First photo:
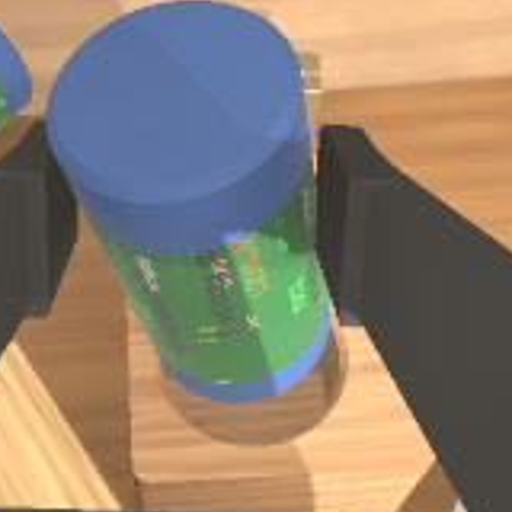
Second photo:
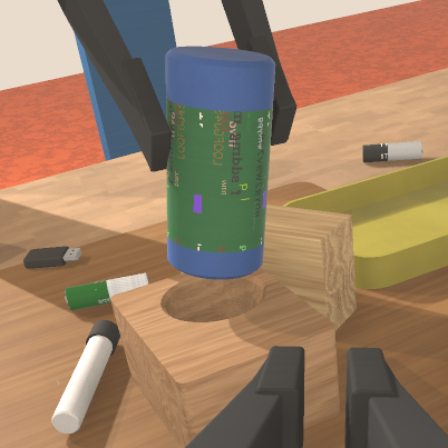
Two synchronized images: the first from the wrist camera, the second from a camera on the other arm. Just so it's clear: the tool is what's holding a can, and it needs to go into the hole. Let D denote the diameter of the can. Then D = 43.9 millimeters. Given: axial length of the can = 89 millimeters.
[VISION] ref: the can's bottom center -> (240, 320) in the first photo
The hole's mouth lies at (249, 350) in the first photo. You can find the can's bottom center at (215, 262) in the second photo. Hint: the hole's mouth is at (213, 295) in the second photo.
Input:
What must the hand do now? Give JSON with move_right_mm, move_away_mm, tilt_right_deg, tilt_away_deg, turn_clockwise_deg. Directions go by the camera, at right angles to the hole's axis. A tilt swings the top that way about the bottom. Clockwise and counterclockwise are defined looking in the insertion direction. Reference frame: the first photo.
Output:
{"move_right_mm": 3.4, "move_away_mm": -0.1, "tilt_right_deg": 11, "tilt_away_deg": 1, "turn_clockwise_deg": 0}
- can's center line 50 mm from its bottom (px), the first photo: (206, 211)
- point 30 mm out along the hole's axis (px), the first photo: (258, 297)
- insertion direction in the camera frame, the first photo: [0.02, 0.56, 0.83]
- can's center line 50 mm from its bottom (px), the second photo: (218, 152)
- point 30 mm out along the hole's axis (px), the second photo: (203, 236)
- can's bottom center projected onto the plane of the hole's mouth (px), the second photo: (220, 294)
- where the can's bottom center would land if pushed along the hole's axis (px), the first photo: (236, 347)

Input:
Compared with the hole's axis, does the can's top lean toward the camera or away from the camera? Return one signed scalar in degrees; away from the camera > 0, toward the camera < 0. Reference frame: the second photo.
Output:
+3

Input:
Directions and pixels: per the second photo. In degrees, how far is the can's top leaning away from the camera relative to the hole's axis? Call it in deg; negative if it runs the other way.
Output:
+3
